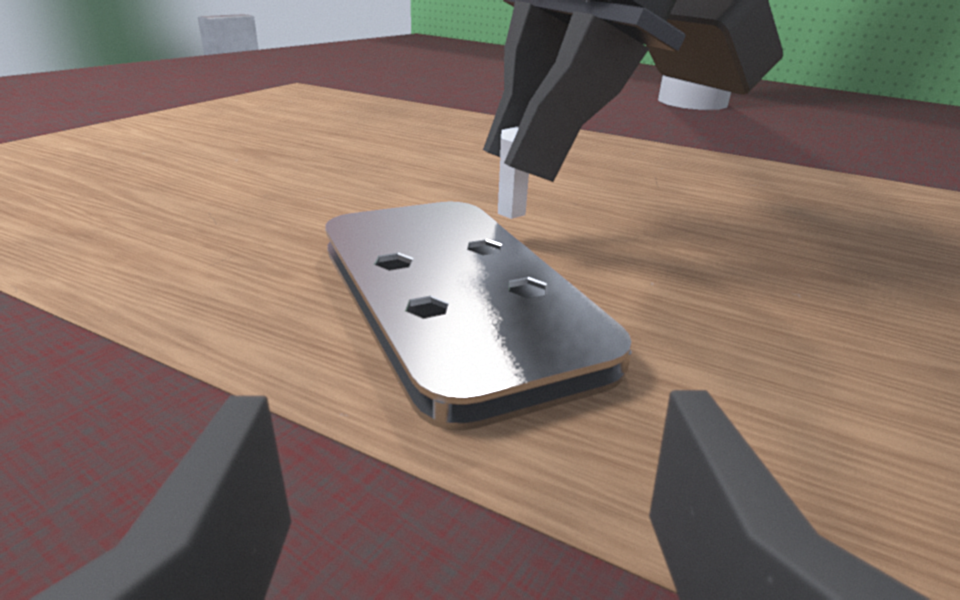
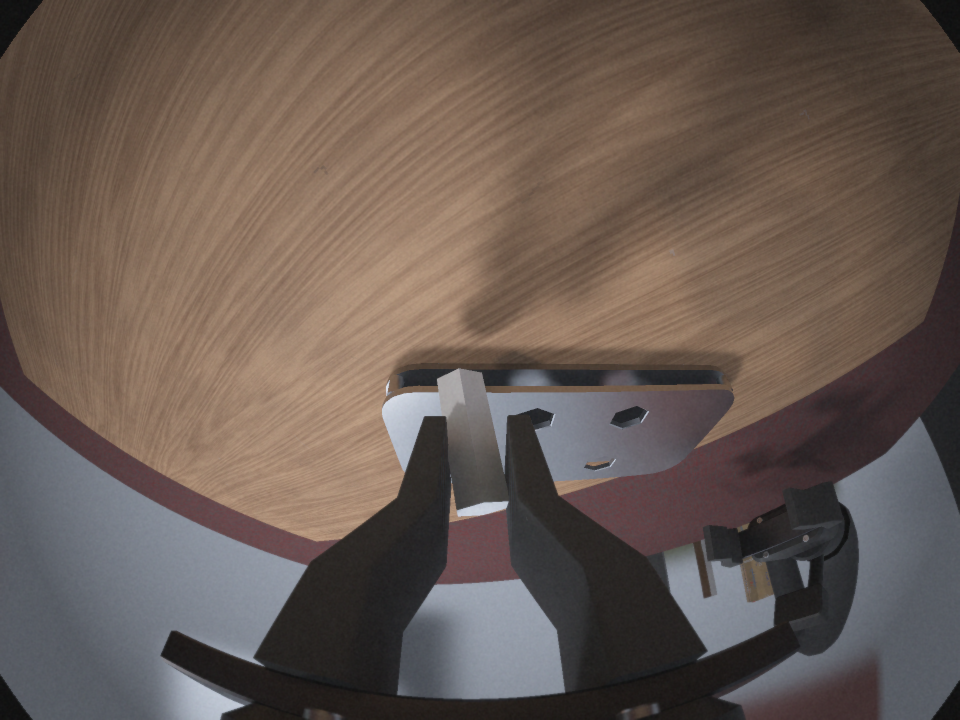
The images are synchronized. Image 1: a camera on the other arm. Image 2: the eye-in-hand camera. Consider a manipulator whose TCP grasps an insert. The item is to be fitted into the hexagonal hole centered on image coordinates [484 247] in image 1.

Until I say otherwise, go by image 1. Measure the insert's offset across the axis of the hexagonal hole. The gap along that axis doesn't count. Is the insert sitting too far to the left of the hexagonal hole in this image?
No

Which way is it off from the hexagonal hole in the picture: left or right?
Right

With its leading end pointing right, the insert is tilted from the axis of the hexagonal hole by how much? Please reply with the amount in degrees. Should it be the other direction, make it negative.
1

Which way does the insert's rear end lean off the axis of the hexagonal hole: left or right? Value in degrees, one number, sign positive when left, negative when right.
1

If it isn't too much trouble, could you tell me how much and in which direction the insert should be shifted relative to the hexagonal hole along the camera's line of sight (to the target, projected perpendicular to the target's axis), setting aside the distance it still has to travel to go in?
33.7 mm toward the camera

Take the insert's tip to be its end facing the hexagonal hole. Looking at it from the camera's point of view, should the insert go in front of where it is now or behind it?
front

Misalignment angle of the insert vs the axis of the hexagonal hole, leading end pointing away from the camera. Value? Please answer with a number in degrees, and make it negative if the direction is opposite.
11

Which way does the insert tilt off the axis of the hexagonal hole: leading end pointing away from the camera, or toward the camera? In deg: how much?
11° away
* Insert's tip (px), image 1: [511, 210]
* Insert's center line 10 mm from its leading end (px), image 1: [513, 190]
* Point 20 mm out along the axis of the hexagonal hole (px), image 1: [486, 199]
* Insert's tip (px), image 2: [459, 382]
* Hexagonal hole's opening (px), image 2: [534, 420]
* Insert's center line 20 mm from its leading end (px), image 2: [471, 448]
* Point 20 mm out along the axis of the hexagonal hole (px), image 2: [539, 473]
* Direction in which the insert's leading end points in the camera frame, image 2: [-0.18, -0.81, 0.56]
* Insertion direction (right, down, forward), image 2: [-0.01, -0.75, 0.66]
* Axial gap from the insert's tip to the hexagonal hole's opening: 3.4 mm
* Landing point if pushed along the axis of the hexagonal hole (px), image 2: [460, 373]
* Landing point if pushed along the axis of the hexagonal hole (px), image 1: [511, 217]

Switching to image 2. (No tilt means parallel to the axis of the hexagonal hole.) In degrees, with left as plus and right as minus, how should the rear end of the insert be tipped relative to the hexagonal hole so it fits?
+9°

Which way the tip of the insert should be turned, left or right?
It should be turned to the right.

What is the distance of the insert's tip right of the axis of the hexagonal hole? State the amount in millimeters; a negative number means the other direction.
-22.2
